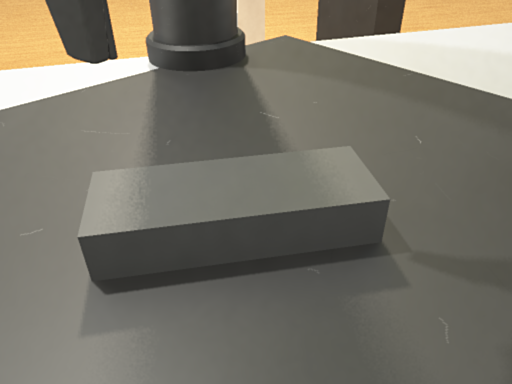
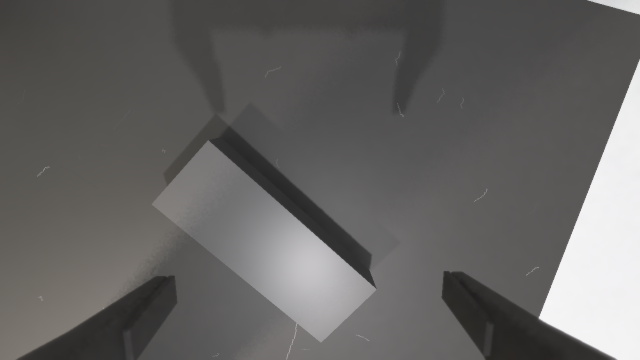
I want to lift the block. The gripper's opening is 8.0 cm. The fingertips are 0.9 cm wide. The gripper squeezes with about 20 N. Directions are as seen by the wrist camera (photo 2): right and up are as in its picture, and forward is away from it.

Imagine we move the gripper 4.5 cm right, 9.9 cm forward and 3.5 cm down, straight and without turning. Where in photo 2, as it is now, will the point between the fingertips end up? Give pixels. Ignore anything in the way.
[390, 290]

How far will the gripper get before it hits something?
About 9.6 cm

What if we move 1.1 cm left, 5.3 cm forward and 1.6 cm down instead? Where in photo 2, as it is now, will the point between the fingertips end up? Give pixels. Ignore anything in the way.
[291, 283]

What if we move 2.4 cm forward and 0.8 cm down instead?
[312, 286]

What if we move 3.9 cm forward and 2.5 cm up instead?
[313, 197]

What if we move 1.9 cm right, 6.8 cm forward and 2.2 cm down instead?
[351, 285]

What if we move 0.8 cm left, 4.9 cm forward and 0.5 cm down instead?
[296, 261]

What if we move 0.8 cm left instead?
[285, 286]

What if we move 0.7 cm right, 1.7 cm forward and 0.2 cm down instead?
[332, 275]

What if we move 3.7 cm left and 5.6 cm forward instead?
[237, 247]
